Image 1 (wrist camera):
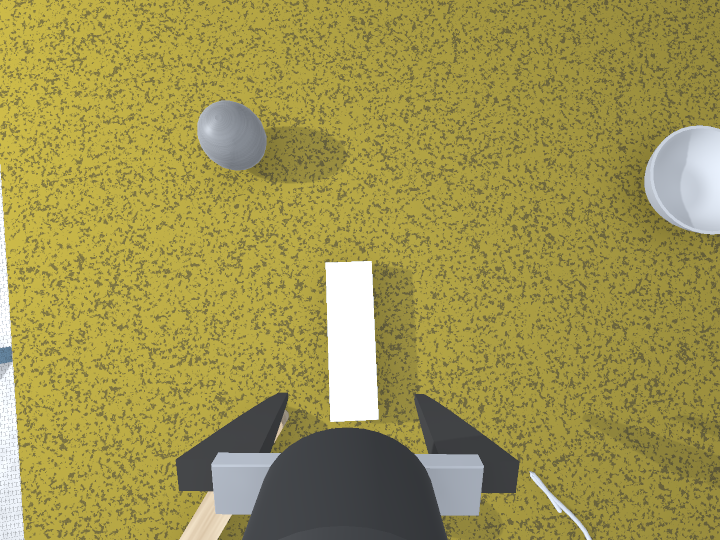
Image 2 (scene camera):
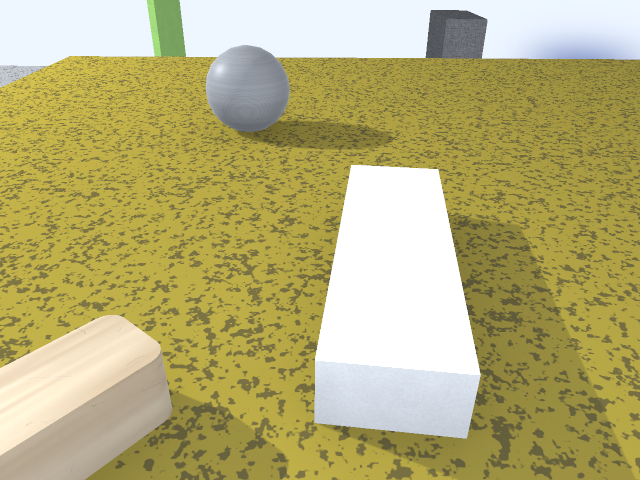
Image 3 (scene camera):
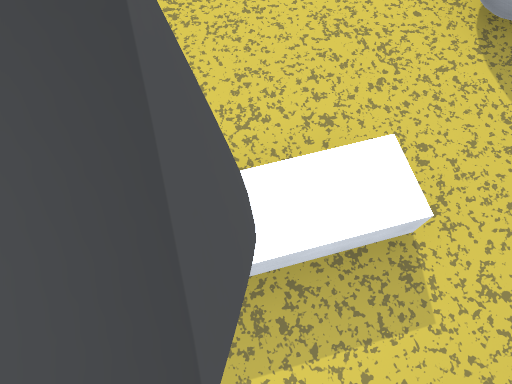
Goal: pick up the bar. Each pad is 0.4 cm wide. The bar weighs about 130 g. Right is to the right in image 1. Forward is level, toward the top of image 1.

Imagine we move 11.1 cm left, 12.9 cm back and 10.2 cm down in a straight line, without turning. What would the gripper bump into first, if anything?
Nothing
